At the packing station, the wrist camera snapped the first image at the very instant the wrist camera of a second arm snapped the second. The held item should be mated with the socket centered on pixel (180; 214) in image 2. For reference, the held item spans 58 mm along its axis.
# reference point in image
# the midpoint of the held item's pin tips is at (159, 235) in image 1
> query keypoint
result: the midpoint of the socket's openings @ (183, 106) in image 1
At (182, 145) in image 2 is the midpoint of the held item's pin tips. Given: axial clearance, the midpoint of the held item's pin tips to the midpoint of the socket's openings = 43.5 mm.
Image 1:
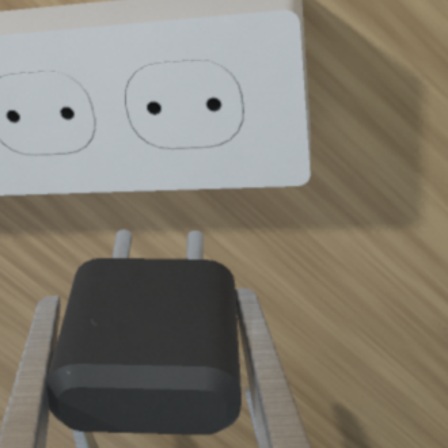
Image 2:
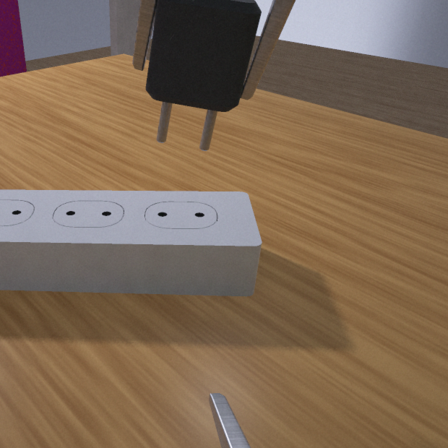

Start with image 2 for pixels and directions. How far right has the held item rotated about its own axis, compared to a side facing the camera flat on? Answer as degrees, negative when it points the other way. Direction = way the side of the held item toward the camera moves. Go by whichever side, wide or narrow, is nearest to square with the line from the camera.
-2
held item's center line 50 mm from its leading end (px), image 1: (145, 380)

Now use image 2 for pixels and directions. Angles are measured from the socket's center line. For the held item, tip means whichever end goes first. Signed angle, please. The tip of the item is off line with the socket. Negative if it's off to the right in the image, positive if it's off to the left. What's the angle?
8°

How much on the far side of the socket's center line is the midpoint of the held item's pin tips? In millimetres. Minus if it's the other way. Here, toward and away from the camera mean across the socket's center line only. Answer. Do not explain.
-18

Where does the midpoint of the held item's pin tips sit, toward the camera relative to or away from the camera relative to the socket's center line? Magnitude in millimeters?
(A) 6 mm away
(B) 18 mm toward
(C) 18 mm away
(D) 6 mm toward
B
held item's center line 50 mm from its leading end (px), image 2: (206, 18)
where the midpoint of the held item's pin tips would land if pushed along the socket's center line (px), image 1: (186, 157)
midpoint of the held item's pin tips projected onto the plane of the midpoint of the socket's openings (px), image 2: (178, 232)
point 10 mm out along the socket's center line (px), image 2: (181, 196)
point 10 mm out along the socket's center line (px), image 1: (178, 120)

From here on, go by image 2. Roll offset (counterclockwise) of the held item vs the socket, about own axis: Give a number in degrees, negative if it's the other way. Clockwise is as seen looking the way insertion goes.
-8
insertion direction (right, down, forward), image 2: [0.03, 0.81, 0.58]

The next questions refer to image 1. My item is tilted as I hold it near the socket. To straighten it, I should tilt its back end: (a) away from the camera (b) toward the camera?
a

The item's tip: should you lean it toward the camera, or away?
toward

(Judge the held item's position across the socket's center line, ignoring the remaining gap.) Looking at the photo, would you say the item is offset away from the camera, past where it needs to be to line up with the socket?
Yes

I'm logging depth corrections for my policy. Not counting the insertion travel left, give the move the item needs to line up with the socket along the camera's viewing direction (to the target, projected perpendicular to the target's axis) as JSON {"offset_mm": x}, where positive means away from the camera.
{"offset_mm": -17}

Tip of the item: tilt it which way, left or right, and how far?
8° to the right
